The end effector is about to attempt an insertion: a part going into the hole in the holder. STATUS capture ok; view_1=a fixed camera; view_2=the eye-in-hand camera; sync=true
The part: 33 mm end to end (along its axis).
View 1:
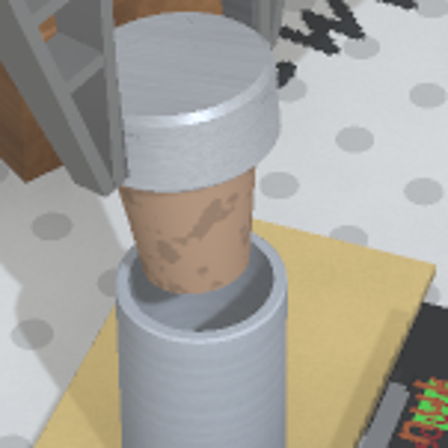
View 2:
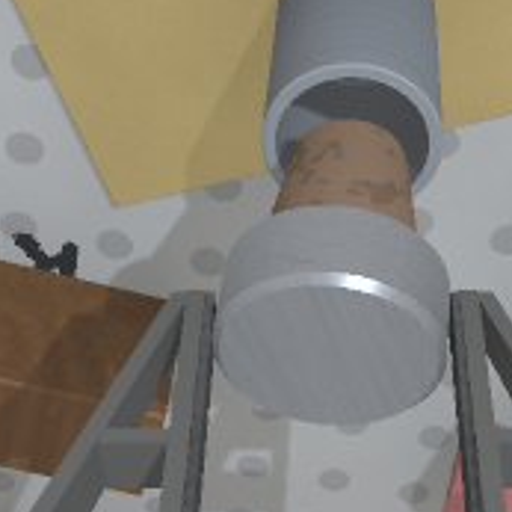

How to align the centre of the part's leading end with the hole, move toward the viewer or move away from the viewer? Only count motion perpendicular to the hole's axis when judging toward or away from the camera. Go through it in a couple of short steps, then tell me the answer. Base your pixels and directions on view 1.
View 1: leading end at (196, 260), hole at (201, 278)
View 2: leading end at (350, 162), hole at (352, 145)
Let g be the gap along the axis, d the offset away from view 1's camera, and s the offset to the right in view 1
s ≈ -0.6 mm
In view 1 it looks 2.5 mm out along the axis: 0.71 g + 0.71 d = 2.5
In view 2 it looks -0.2 mm across the axis (right is positive): -0.77 d - 0.64 s = -0.2
Solving: g = 2.8 mm, d = 0.8 mm
Answer: toward

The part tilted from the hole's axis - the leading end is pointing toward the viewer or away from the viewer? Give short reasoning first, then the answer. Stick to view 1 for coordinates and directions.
Leading end at (196, 260)
30 mm back along its center line: (174, 80)
If it were straight, that would be at (193, 97)
The difference has a component of 20.2 px away from the viewer
At about 5.02 px/mm, that's 20.2 / 5.02 = 4.0 mm
Its rear end leans asin(4.0 / 30) = 8° that way, so its leading end points toward the viewer
Answer: toward

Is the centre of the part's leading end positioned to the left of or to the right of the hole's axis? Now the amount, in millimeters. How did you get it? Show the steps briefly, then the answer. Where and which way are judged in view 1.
Leading end at (196, 260), hole at (201, 278)
Gap along the axis ≈ 2.7 mm
Pushed straight in, it lands at (196, 275)
Its miss has a component of 4.4 px to the left
Scale that way ≈ 7.25 px/mm
Offset = 4.4 / 7.25 = 0.6 mm
Answer: 0.6 mm left

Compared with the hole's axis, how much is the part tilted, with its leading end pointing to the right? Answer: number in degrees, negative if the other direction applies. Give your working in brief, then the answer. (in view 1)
Leading end at (196, 260)
30 mm back along its center line: (174, 80)
If it were straight, that would be at (193, 97)
The difference has a component of 18.4 px to the left
At about 7.6 px/mm, that's 18.4 / 7.6 = 2.4 mm
Its rear end leans asin(2.4 / 30) = 5° that way, so its leading end points to the right
Answer: 5

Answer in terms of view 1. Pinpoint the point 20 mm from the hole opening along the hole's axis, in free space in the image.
(199, 172)

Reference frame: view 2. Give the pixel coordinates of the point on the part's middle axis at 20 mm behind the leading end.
(337, 276)

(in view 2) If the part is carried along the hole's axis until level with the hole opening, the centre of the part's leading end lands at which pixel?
(350, 151)
